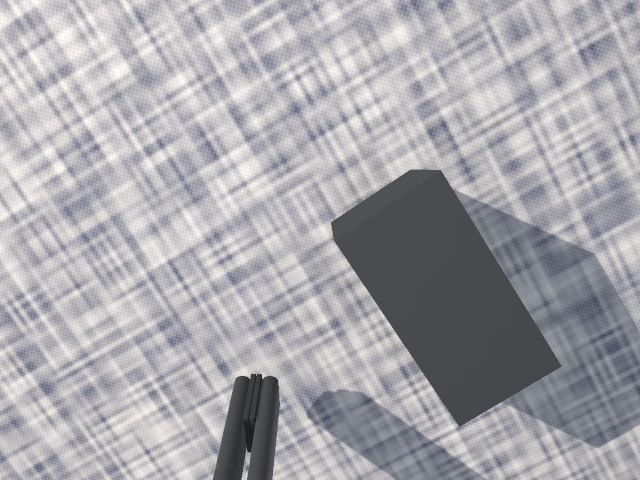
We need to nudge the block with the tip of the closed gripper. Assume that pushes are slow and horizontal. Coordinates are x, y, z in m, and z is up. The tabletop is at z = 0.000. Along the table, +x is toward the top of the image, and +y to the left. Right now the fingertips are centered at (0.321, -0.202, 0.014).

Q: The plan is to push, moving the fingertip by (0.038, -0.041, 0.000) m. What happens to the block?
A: It slides, and turns clockwise by about 25° (seen from above).
